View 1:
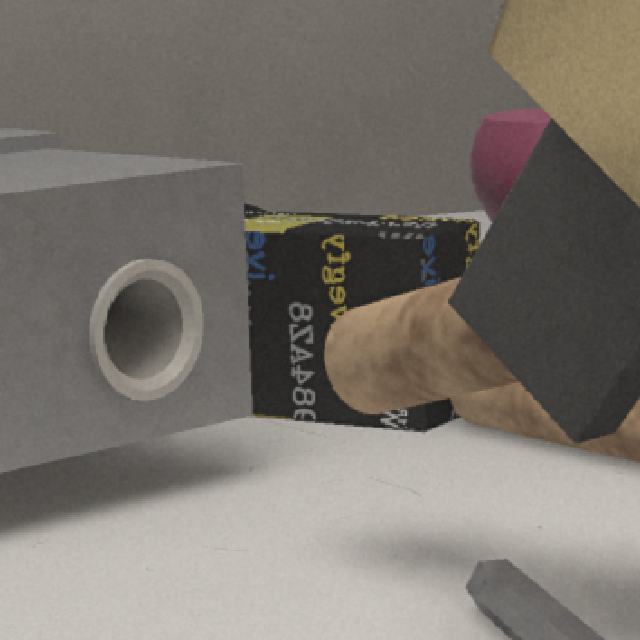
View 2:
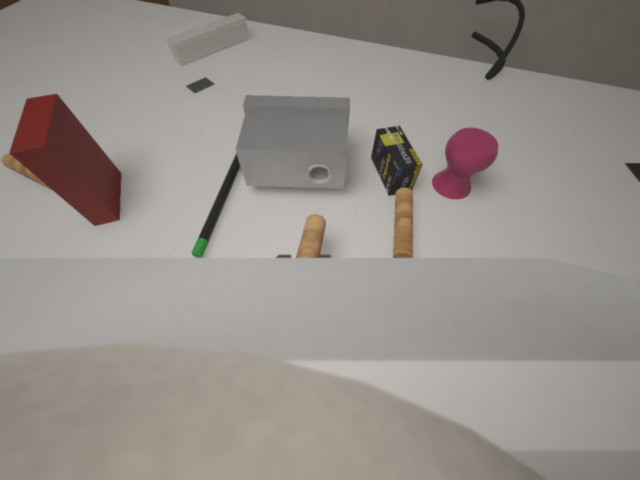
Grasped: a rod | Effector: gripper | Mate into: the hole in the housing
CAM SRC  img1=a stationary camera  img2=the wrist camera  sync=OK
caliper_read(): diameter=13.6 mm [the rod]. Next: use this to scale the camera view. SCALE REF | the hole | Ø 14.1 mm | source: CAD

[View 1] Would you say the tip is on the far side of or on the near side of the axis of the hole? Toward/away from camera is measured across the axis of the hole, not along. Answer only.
Near side
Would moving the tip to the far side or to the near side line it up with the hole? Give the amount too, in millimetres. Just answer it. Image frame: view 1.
Far side, 1 mm
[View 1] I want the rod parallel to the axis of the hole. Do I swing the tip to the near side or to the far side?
Near side
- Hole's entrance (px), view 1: (150, 330)
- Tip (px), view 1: (368, 360)
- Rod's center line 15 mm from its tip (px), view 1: (443, 341)
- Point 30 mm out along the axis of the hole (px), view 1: (298, 353)
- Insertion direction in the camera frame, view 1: [-0.69, -0.12, 0.71]
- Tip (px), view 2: (316, 222)
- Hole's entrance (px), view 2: (319, 175)
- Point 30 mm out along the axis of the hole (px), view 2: (317, 207)
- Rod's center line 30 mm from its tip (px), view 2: (308, 253)
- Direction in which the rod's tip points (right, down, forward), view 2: [0.14, -0.67, 0.73]
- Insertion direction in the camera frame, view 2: [0.04, -0.85, 0.52]
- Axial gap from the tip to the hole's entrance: 43 mm
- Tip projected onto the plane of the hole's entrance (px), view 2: (318, 174)
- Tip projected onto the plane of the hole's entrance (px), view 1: (147, 326)
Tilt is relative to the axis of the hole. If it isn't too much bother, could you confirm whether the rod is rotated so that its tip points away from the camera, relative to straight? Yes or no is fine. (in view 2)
Yes
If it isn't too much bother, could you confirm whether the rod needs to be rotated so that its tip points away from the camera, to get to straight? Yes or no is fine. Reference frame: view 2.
No
